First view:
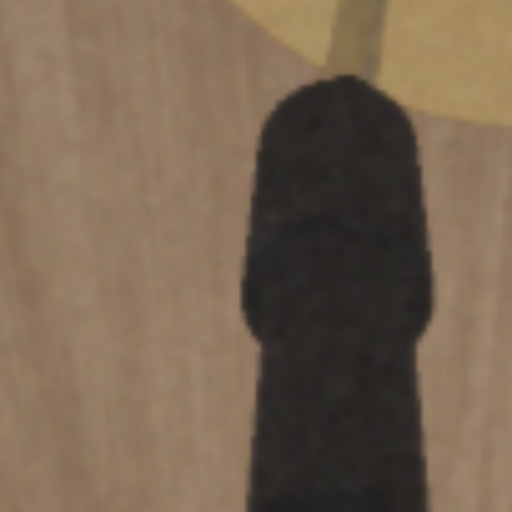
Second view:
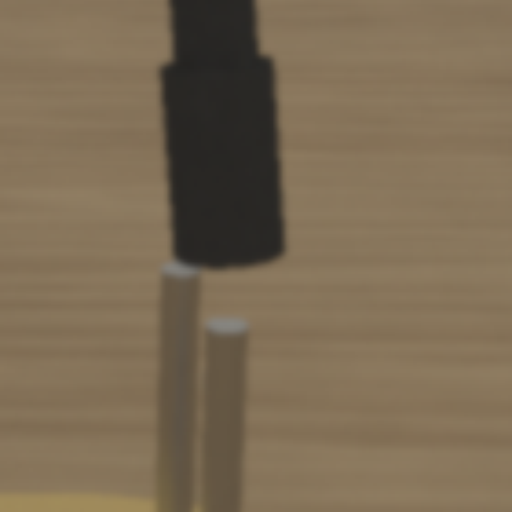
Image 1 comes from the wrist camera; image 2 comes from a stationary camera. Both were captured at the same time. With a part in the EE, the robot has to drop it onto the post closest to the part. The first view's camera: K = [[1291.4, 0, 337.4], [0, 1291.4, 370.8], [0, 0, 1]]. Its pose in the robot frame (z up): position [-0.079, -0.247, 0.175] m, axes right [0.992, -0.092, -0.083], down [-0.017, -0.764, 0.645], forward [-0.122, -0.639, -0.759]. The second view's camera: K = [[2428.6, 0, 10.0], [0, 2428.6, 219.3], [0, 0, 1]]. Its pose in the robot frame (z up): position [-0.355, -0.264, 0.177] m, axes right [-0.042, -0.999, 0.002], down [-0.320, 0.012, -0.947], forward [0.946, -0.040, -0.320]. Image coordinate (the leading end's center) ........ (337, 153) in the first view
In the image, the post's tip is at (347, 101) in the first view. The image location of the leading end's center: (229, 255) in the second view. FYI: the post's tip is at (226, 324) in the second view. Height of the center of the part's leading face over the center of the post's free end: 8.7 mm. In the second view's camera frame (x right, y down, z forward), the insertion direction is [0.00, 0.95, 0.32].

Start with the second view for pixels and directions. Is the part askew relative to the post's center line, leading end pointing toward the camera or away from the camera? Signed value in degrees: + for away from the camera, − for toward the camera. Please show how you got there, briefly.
Leading end at (229, 255)
20 mm back along its center line: (218, 85)
If it were straight, that would be at (235, 88)
The difference has a component of 3.7 px away from the camera
At about 2.36 px/mm, that's 3.7 / 2.36 = 1.6 mm
Its tail end leans asin(1.6 / 20) = 5° that way, so its leading end points toward the camera
=> -5
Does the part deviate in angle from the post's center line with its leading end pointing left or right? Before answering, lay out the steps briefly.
Leading end at (229, 255)
20 mm back along its center line: (218, 85)
If it were straight, that would be at (235, 88)
The difference has a component of 17.0 px left
At about 8.85 px/mm, that's 17.0 / 8.85 = 1.9 mm
Its tail end leans asin(1.9 / 20) = 5° that way, so its leading end points right
=> right
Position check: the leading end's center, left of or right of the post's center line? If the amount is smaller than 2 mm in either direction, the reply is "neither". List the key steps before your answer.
Leading end at (229, 255), post at (226, 324)
Gap along the axis ≈ 8.7 mm
Pushed straight on, it lands at (227, 325)
Its miss has a component of 0.4 px right
Scale that way ≈ 8.59 px/mm
Offset = 0.4 / 8.59 = 0.0 mm
=> neither
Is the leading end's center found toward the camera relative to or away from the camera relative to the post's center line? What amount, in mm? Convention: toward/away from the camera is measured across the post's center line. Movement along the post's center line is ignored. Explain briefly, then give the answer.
The second view: leading end at (229, 255), post at (226, 324)
The first view: leading end at (337, 153), post at (347, 101)
Let g be the gap along the axis, d the offset away from the second view's camera, and s the offset to the right in the second view
s ≈ 0.0 mm
In the second view it looks 8.1 mm out along the axis: 0.93 g + 0.36 d = 8.1
In the first view it looks -0.1 mm across the axis (right is positive): 1.0 d + 0.09 s = -0.1
Solving: g = 8.7 mm, d = -0.1 mm
=> toward, 0.1 mm
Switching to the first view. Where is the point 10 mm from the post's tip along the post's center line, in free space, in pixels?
(338, 161)
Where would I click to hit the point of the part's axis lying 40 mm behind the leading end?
(337, 463)
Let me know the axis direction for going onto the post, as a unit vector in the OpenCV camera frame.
[0.08, -0.65, 0.76]
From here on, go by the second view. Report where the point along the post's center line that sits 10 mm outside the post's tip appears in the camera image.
(229, 244)
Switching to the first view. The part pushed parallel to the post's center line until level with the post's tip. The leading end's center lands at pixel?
(346, 101)
